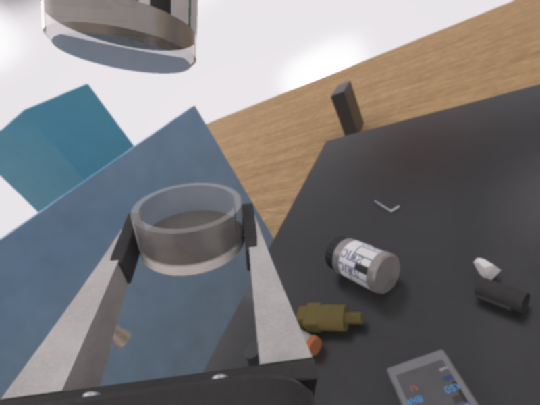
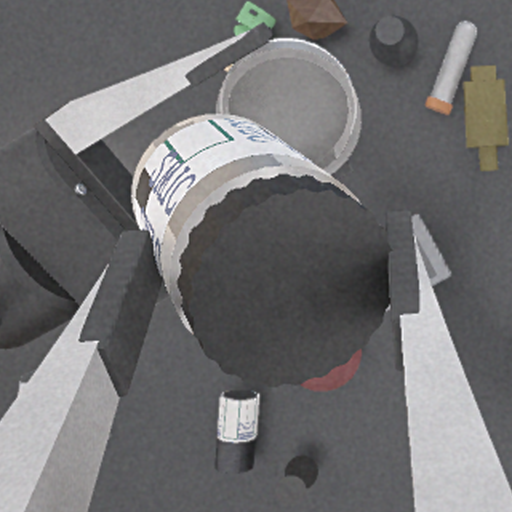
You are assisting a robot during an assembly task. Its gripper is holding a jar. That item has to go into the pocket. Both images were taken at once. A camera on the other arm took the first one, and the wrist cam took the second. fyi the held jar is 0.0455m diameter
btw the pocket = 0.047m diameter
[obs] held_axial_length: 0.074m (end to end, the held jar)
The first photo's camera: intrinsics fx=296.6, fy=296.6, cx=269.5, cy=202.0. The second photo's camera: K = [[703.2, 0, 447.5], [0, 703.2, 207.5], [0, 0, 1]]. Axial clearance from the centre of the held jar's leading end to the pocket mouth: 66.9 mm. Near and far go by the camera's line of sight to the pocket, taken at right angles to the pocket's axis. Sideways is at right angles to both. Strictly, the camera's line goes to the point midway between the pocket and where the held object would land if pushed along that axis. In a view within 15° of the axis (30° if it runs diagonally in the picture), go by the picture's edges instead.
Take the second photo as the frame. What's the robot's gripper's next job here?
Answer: Swing the jar's tail end 16.9 degrees left and 5.8 degrees farther from the camera, pivoting on its leading end. Shift the jar 20.6 mm right and 6.4 mm closer to the camera. Then guide it straight in.
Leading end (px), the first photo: (127, 57)
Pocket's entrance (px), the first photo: (188, 204)
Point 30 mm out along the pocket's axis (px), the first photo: (179, 145)
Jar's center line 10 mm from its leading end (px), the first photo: (126, 25)
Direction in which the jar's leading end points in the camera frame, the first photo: [-0.07, 0.98, 0.17]
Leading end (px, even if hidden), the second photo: (216, 190)
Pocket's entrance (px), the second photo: (289, 119)
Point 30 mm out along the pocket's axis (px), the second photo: (290, 142)
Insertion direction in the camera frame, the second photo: [-0.21, -0.37, 0.90]
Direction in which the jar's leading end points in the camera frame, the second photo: [-0.50, -0.30, 0.82]
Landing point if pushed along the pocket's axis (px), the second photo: (231, 128)
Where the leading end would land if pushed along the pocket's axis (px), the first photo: (162, 225)
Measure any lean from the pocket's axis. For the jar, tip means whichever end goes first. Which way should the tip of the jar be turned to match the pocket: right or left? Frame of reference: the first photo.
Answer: Right
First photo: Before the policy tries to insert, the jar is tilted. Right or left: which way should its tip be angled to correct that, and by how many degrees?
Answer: Right, 10.4 degrees
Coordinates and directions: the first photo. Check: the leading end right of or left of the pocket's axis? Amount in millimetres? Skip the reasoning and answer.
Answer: 13.1 mm left
